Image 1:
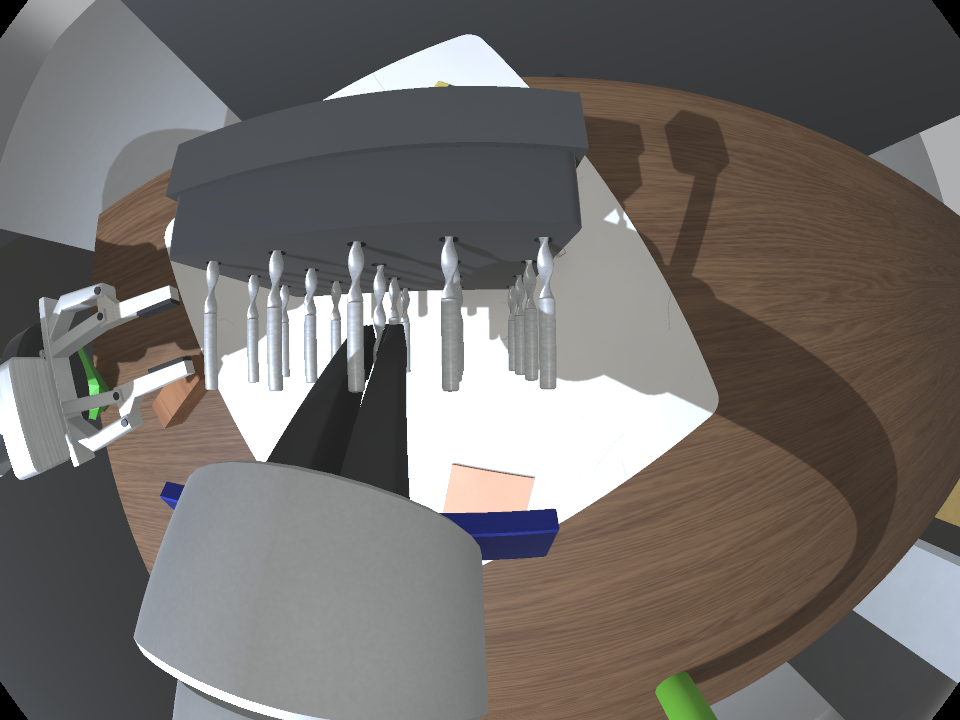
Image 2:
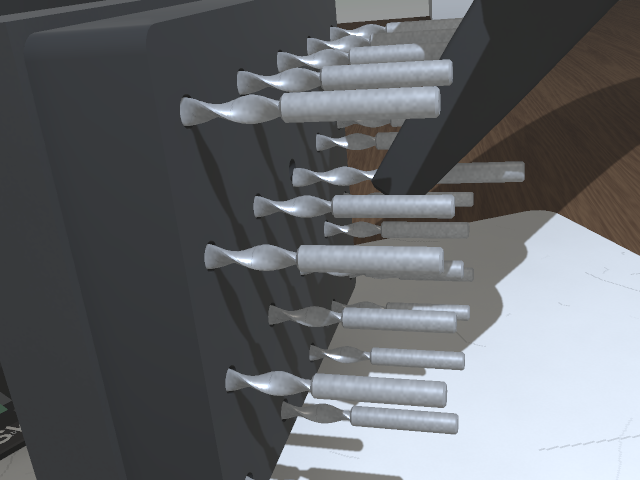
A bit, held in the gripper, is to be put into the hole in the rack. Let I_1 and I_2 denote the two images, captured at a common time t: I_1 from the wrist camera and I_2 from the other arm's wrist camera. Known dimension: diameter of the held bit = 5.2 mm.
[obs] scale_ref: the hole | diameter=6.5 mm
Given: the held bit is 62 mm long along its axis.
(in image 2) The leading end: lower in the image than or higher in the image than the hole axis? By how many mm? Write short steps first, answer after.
Leading end at (293, 177), hole at (292, 170)
Gap along the axis ≈ 0.2 mm
Pushed straight in, it lands at (293, 177)
Its miss has a component of 7.3 px toward the bottom of the picture
Scale that way ≈ 3.61 px/mm
Offset = 7.3 / 3.61 = 2.0 mm
So: Lower, 2.0 mm

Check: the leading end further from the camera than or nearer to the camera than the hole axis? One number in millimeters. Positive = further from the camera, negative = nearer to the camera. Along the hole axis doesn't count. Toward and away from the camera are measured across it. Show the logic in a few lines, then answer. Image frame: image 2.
Image 2: leading end at (293, 177), hole at (292, 170)
Image 1: leading end at (380, 266), hole at (379, 264)
Let g be the gap along the axis, d the offset away from image 2's camera, and s the offset downward in image 2
s ≈ 2.0 mm
In image 2 it looks 0.3 mm out along the axis: 0.95 g + 0.3 d = 0.3
In image 1 it looks 0.5 mm across the axis (right is positive): 1.0 d - 0.05 s = 0.5
Solving: g = 0.1 mm, d = 0.6 mm
So: 0.6

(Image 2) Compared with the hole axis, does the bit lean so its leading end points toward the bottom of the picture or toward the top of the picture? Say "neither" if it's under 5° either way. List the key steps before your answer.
Leading end at (293, 177)
50 mm back along its center line: (478, 172)
If it were straight, that would be at (478, 175)
The difference has a component of 2.7 px toward the top of the picture
At about 3.87 px/mm, that's 2.7 / 3.87 = 0.7 mm
Its tail end leans asin(0.7 / 50) = 1° that way, so its leading end points toward the bottom of the picture
So: neither

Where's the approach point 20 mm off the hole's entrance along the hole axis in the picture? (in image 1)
(378, 315)

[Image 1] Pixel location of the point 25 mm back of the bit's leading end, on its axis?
(379, 328)

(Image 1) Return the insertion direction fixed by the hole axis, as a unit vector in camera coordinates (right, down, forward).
[-0.02, -1.00, -0.03]

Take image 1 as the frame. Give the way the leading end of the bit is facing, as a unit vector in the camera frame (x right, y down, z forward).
[-0.02, -1.00, -0.02]

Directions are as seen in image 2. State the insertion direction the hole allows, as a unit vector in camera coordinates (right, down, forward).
[-0.97, -0.01, 0.26]

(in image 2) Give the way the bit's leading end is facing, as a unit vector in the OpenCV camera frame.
[-0.96, 0.00, 0.26]

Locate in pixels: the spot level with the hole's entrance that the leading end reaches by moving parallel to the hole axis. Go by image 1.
(380, 266)

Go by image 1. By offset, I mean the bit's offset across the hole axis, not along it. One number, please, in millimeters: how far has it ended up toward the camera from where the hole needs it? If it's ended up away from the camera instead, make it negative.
-2.0 mm
